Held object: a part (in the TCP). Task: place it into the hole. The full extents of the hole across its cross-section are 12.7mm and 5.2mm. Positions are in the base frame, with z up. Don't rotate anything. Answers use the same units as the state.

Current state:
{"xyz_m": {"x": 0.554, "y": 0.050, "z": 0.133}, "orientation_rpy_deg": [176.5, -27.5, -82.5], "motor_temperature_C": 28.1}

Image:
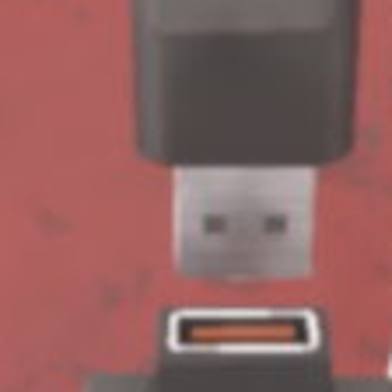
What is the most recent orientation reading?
[176.5, -27.5, -82.5]

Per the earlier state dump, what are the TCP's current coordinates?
{"x": 0.554, "y": 0.050, "z": 0.133}
